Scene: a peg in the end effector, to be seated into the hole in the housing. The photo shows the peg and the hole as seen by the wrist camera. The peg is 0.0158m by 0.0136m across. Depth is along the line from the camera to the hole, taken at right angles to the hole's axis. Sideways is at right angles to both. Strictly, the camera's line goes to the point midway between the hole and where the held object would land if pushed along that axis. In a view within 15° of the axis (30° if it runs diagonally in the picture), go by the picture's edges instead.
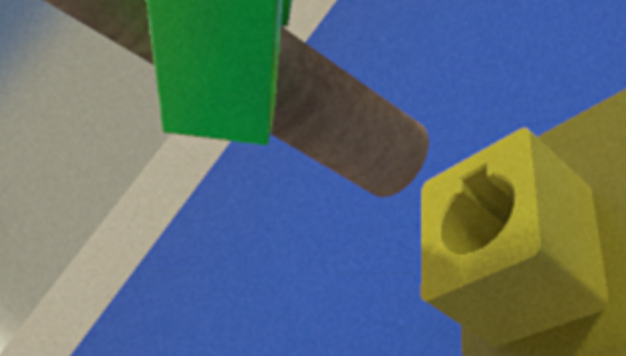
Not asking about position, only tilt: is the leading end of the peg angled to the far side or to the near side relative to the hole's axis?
far side
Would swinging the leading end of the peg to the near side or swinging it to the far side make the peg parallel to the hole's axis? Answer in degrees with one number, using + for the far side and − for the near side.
-6
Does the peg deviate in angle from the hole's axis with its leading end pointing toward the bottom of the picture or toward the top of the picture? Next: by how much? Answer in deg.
4° up
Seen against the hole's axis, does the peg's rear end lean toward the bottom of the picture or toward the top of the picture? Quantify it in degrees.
4° down
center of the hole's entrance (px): (474, 214)
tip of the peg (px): (395, 158)
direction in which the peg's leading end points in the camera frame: [0.76, 0.33, 0.56]
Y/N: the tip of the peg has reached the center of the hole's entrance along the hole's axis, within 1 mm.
no
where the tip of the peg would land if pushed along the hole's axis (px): (470, 218)
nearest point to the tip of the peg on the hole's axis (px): (399, 154)
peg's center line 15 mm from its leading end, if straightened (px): (330, 108)
